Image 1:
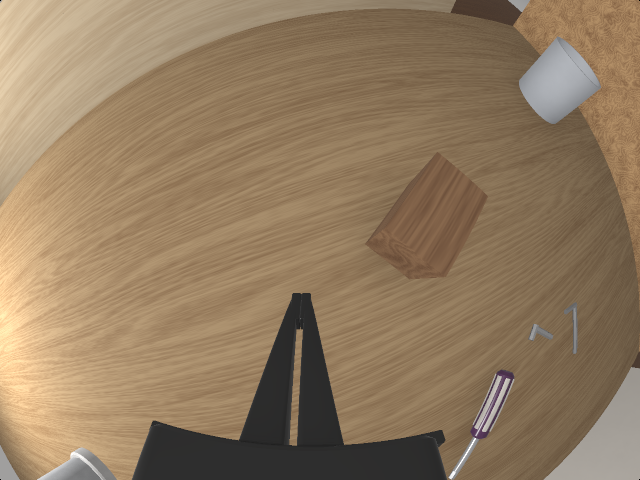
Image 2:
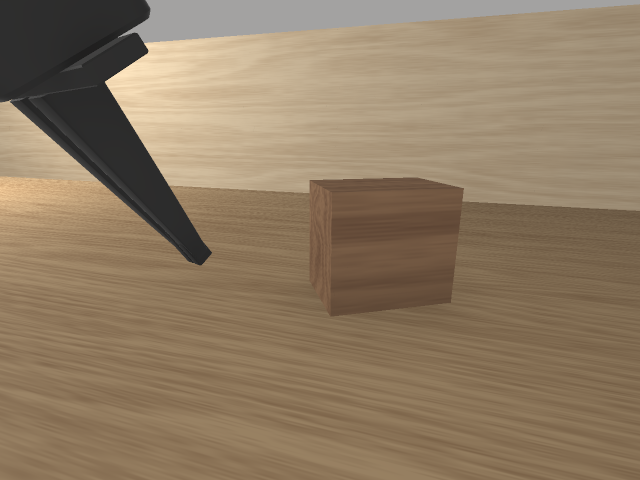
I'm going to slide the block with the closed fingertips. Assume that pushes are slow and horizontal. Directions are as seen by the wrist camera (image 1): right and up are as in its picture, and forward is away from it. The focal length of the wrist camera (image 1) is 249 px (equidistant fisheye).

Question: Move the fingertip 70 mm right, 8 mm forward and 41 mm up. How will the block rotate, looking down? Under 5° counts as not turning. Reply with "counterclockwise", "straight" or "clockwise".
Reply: straight
